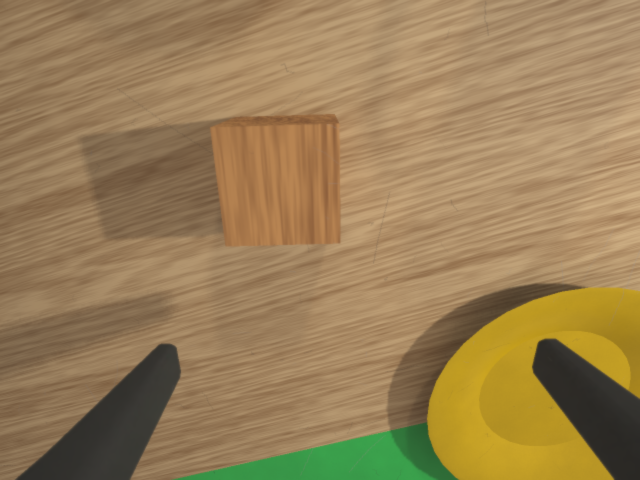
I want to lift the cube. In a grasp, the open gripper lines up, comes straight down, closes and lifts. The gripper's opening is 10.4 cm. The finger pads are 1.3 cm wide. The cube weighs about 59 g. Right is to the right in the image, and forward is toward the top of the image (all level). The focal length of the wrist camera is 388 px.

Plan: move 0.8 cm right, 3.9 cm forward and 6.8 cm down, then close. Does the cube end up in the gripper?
No.

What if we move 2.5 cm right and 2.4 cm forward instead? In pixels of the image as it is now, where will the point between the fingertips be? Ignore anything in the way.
[453, 285]

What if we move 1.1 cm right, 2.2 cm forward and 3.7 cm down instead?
[378, 241]
